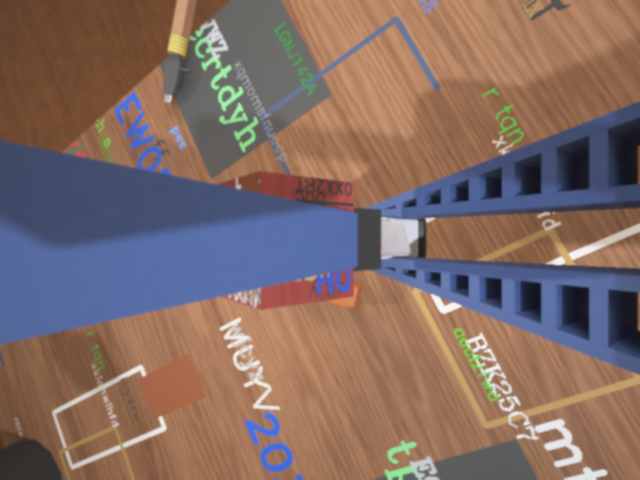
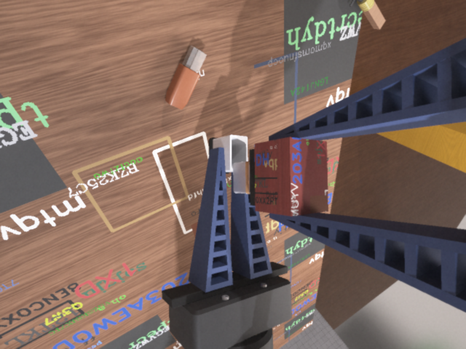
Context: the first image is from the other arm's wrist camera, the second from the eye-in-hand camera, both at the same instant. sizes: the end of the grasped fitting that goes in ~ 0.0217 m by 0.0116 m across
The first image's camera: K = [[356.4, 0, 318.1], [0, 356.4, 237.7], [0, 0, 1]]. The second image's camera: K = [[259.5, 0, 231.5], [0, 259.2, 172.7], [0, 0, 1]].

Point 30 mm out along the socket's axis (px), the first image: (294, 238)
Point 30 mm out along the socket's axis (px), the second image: (266, 149)
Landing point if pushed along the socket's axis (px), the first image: (388, 238)
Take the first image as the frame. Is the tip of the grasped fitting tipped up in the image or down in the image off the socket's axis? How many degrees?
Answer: 0°
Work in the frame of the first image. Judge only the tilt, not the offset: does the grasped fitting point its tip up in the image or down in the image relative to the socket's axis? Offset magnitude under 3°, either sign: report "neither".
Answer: neither
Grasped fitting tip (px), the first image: (387, 238)
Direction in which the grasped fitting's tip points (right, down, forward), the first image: [0.79, 0.00, 0.61]
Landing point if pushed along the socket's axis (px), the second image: (239, 177)
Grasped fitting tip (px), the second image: (239, 177)
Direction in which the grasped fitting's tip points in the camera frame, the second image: [-0.57, 0.02, 0.82]
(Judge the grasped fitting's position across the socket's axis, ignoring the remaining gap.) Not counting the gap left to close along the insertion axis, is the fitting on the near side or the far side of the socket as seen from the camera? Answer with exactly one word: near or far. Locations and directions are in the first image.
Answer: near
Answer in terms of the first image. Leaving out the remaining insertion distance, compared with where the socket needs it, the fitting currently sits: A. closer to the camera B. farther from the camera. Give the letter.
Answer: A
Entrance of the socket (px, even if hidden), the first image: (354, 238)
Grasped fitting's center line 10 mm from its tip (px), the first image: (368, 238)
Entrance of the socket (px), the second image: (239, 153)
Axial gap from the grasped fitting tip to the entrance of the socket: 0.4 mm
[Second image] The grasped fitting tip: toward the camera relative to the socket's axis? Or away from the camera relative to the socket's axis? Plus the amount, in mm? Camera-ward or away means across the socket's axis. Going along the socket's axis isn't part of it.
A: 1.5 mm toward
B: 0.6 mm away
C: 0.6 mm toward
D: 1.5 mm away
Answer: A
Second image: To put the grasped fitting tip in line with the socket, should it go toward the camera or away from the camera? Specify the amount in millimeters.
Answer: Away, 1.5 mm
